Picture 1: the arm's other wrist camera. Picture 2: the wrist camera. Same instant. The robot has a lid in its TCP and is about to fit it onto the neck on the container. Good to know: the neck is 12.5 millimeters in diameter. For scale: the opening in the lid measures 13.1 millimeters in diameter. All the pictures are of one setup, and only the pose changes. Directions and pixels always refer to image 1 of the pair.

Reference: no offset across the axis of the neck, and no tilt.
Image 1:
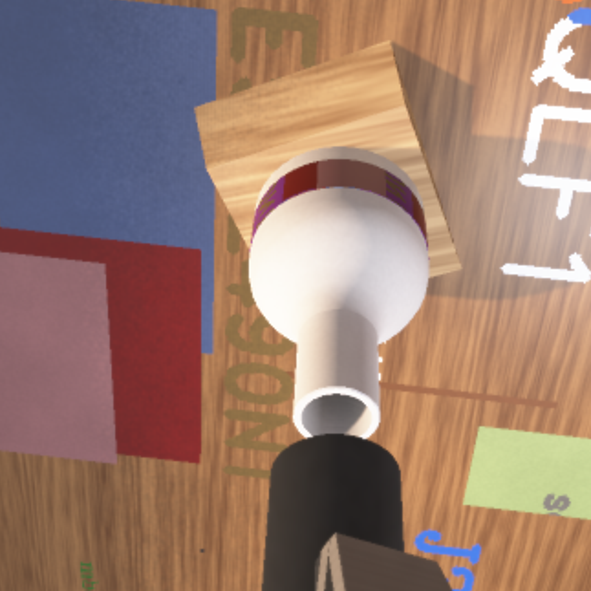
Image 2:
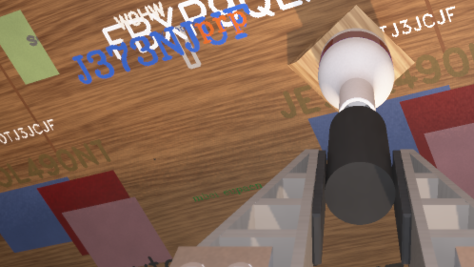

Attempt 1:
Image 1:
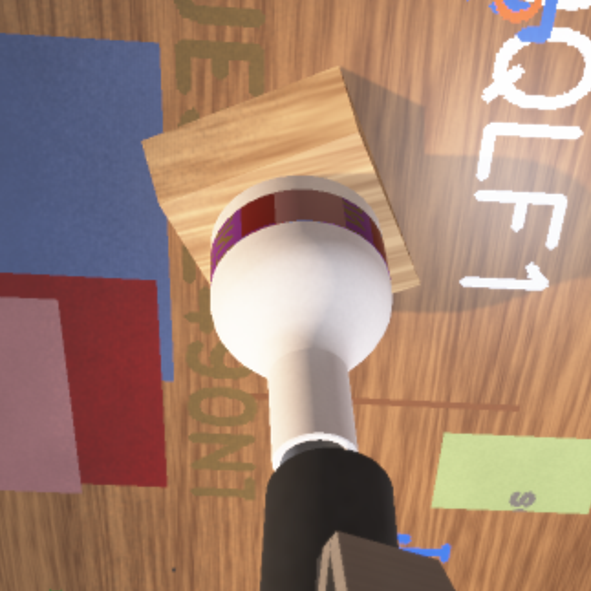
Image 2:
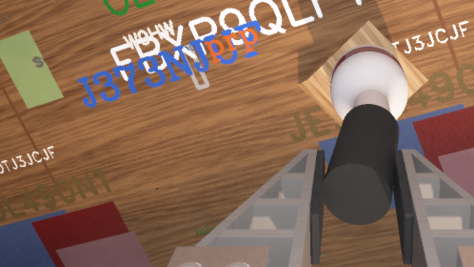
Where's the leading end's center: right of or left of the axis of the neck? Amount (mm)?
right, 1.5 mm
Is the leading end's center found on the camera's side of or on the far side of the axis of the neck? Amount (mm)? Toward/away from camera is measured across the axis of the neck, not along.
camera's side, 0.8 mm
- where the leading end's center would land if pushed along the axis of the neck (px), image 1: (326, 457)
